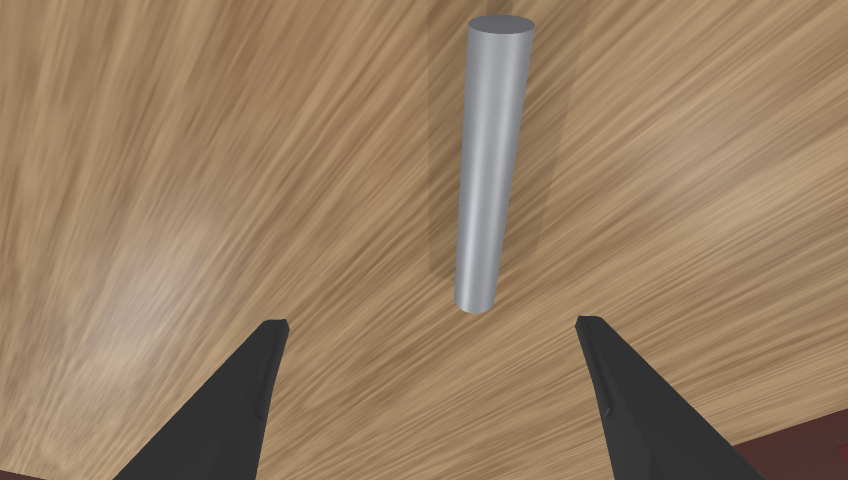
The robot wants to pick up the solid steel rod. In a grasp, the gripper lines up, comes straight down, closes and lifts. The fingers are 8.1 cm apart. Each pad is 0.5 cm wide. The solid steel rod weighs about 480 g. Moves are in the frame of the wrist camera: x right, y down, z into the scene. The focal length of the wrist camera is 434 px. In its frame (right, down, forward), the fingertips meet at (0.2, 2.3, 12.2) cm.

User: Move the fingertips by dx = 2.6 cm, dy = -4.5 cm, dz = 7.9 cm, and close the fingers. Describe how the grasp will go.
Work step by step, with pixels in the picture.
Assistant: Open fingertips: (397, 193) and (572, 190)
Their height above the table: 1.0 cm
Way in: clear.
The fingers overlap it by 1.3 cm from their tips.
Width at the pads: 2.2 cm
Once gripped, the pads press on it head-on.
Weight: about 480 g
Center of mass: (484, 194), 0.0 cm horizontally from the middle of where it's gripped
The pads can hold that.
Answer: It's held firmly, and lifts cleanly.

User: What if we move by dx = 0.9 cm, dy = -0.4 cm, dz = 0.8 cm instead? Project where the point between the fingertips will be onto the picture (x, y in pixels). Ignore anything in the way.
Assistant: (461, 303)

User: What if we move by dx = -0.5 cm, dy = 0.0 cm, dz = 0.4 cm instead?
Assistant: (412, 319)

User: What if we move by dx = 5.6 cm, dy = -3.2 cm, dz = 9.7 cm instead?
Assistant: (538, 222)
